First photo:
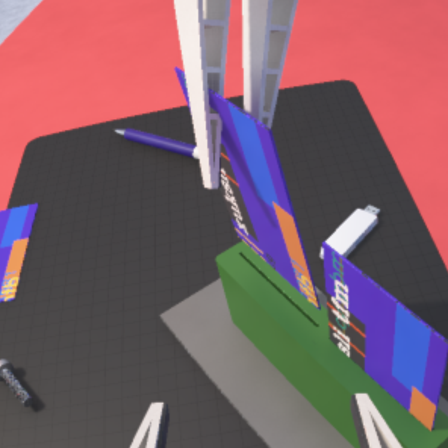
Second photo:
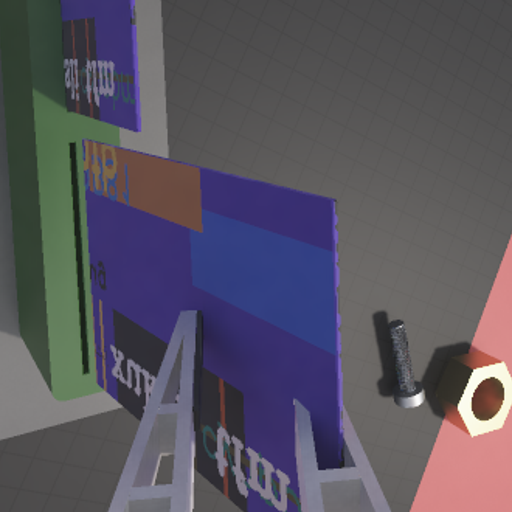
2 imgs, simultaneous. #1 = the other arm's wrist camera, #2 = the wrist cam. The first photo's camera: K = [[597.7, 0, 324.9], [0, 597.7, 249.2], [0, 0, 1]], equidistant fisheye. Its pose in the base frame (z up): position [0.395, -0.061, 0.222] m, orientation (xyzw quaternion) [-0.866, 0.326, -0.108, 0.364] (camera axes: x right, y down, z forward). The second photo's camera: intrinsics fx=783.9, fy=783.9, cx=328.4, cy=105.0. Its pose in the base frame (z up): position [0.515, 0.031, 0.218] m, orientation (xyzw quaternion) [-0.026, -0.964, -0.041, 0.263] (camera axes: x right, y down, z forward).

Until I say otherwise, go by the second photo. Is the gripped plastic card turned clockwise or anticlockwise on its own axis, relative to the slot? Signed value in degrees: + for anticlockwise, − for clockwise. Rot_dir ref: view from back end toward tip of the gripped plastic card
0.0

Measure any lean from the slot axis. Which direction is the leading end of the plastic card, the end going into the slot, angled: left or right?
left

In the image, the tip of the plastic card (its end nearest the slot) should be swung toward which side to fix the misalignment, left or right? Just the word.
right

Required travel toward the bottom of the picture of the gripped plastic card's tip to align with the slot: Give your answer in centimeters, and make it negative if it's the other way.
0.2

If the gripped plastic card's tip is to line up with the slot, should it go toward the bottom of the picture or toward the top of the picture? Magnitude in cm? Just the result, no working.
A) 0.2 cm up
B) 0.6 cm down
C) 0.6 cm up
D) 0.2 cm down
D

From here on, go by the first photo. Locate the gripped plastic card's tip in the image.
[277, 270]

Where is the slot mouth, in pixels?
[276, 287]

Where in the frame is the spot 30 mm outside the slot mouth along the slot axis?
[267, 235]

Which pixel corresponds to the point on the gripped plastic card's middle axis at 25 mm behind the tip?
[262, 229]

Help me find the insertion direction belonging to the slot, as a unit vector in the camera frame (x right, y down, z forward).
[0.05, 0.70, 0.71]

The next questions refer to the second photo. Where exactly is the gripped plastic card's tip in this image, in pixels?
[91, 262]

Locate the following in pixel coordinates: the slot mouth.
[79, 259]

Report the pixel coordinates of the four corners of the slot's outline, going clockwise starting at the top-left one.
[69, 147], [75, 146], [88, 368], [83, 369]

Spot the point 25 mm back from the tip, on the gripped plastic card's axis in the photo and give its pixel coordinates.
[140, 290]

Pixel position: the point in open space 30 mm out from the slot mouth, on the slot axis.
[115, 295]

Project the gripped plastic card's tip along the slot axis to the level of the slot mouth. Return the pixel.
[78, 250]

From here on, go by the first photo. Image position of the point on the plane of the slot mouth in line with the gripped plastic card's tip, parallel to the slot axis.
[280, 290]
